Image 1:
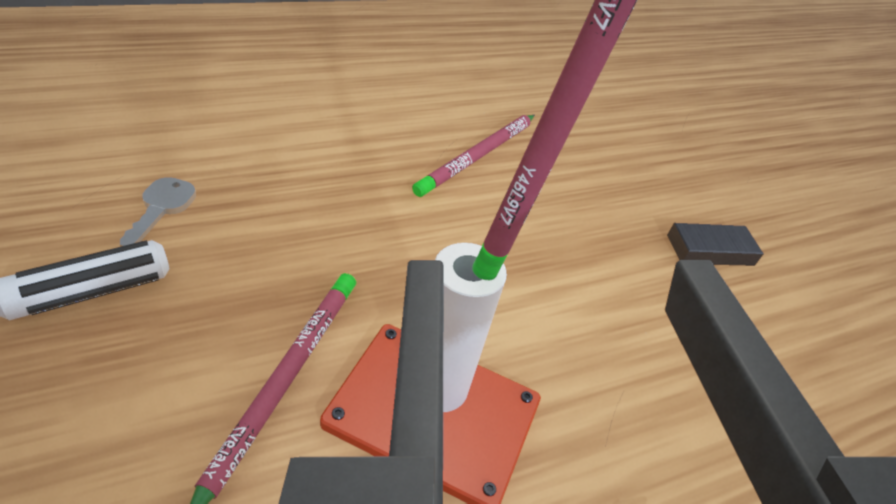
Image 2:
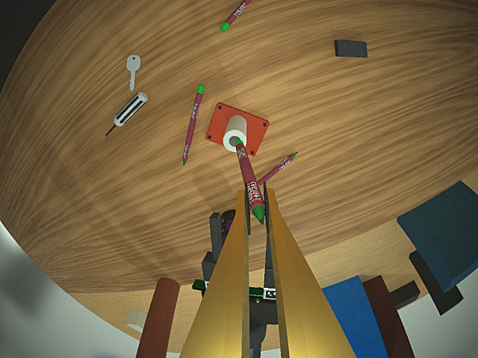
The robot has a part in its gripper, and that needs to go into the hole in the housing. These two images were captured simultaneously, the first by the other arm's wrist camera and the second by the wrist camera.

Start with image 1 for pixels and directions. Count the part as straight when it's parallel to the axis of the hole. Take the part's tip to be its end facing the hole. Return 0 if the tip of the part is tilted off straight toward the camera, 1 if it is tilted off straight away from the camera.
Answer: 0
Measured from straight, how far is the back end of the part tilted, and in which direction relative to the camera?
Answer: 2°, away from the camera
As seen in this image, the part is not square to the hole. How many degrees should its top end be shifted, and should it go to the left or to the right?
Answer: 7 degrees, to the left
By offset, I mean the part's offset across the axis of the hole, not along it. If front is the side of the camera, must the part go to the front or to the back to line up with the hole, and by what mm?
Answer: To the back, 1 mm.
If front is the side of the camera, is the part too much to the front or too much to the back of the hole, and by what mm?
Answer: Too much to the front, 1 mm.
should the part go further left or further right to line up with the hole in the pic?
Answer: further left
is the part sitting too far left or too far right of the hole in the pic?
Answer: too far right
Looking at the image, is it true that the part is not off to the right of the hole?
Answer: No
